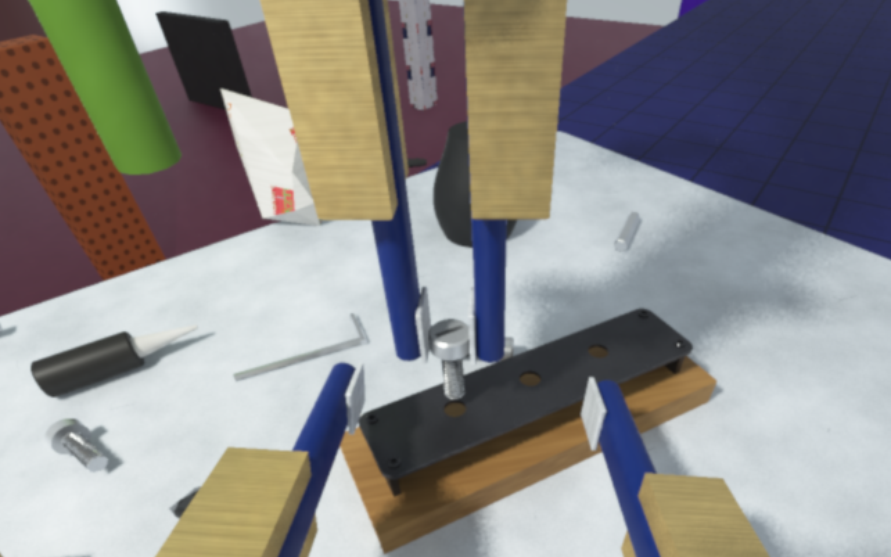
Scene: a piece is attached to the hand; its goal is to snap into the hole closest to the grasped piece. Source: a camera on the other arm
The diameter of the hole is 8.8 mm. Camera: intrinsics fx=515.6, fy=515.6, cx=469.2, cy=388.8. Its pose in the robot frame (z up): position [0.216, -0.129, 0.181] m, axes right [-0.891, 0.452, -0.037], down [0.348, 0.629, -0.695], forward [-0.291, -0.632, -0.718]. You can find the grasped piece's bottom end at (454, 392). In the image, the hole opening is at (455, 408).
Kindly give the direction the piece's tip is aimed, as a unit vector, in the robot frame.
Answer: [0.00, 0.00, -1.00]
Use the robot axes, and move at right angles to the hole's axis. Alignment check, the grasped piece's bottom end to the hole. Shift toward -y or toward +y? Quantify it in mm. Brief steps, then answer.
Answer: Move to the right ≈ -0.4 mm, along [-0.93, 0.38, 0.00]
Move away from the viewer ≈ -3.2 mm, along [-0.38, -0.93, 0.00]
y: -0.4 × 0.38 + -3.2 × -0.93 = 2.8 mm
So: 2.8 mm +y
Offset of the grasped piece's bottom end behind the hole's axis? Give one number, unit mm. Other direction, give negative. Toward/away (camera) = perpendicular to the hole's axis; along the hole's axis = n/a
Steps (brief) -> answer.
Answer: Tip at (454, 392), hole at (455, 408)
Gap along the axis ≈ 5.8 mm
Pushed straight in, it lands at (455, 402)
Its miss has a component of 5.9 px away from the viewer
Scale that way ≈ 1.88 px/mm
Offset = 5.9 / 1.88 = 3.1 mm
So: +3.1
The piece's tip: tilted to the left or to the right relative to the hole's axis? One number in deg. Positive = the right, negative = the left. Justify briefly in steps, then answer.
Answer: Tip at (454, 392)
30 mm back along its center line: (449, 332)
If it were straight, that would be at (449, 332)
The difference has a component of 0.0 px to the right
At about 2.89 px/mm, that's 0.0 / 2.89 = 0.0 mm
Its rear end leans asin(0.0 / 30) = 0° that way
So: 0
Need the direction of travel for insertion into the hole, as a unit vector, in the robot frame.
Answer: [0.00, 0.00, -1.00]
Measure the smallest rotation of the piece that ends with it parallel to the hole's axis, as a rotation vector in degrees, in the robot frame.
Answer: [0, 0, 0]
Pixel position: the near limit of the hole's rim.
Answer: (455, 416)
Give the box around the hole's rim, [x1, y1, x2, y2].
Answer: [443, 400, 466, 416]
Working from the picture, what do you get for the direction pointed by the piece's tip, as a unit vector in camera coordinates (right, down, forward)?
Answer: [0.04, 0.69, 0.72]
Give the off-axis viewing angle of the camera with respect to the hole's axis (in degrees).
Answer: 42
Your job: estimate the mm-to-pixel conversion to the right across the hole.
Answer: 2.6
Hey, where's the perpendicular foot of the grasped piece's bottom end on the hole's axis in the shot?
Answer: (454, 398)
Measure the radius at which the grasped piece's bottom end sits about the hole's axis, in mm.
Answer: 3.2
